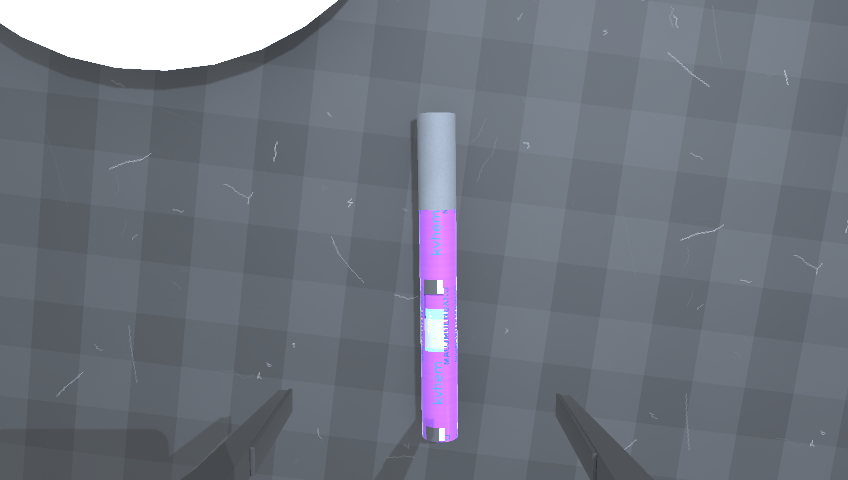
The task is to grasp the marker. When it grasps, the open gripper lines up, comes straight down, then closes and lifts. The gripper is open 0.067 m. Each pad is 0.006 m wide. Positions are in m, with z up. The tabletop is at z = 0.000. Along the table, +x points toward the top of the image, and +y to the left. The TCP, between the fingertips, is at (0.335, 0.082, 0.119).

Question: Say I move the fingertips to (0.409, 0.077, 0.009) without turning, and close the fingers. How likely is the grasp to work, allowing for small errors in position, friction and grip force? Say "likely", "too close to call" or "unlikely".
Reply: too close to call

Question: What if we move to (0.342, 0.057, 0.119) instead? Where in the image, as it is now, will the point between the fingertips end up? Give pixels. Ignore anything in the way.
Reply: (519, 377)

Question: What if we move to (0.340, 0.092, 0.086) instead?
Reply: (389, 348)

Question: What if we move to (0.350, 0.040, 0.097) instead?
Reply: (569, 325)

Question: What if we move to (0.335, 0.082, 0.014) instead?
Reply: (425, 313)

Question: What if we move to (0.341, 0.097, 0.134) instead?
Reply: (358, 402)

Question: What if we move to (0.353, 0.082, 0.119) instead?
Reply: (424, 332)
